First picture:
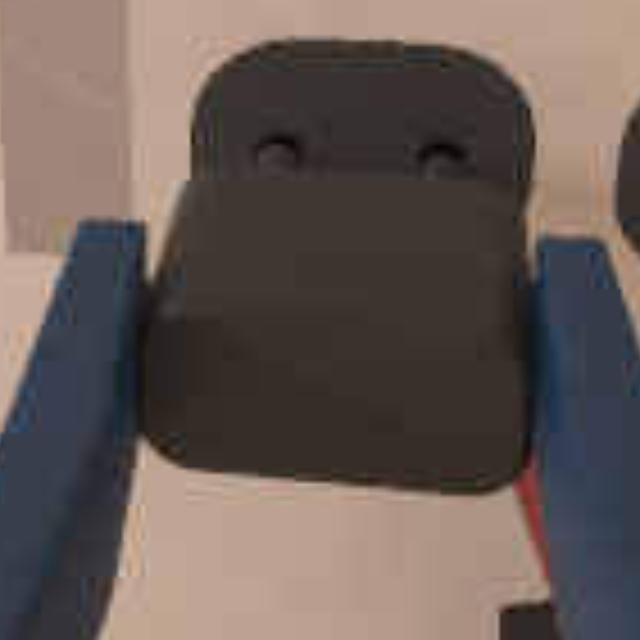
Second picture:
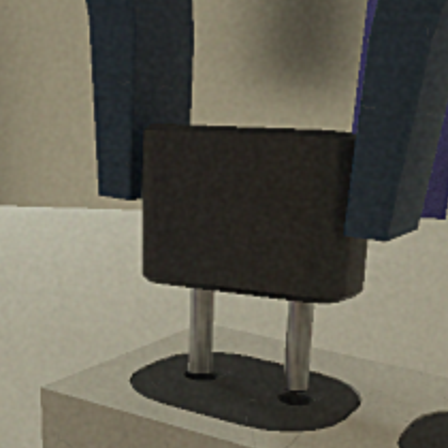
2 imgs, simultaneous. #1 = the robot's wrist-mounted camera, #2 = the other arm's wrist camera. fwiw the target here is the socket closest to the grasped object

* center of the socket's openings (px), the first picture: x=361, y=158
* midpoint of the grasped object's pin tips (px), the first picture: x=359, y=163
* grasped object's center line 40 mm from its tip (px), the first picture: x=332, y=392
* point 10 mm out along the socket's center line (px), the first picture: x=361, y=212
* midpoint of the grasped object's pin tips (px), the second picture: x=246, y=381
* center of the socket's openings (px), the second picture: x=246, y=386
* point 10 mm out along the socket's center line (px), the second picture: x=251, y=333
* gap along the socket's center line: 0.9 mm
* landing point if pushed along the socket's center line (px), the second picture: x=245, y=386
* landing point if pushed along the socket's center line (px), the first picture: x=359, y=158
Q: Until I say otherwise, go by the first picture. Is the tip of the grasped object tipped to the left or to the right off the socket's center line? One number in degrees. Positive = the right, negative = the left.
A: 3.6
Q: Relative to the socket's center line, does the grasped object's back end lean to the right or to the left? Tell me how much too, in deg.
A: left, 3.6°
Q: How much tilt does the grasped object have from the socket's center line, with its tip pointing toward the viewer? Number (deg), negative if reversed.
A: -4.3
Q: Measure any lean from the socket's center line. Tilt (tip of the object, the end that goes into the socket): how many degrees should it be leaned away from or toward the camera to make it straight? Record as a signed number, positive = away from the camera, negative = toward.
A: -4.3°
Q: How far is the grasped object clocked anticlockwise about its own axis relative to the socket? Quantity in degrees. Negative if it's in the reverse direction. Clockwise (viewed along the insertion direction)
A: 0.8
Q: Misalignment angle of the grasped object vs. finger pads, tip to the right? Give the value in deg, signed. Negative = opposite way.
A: 3.7
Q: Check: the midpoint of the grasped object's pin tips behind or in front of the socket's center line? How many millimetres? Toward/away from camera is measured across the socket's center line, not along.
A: 0.0 mm
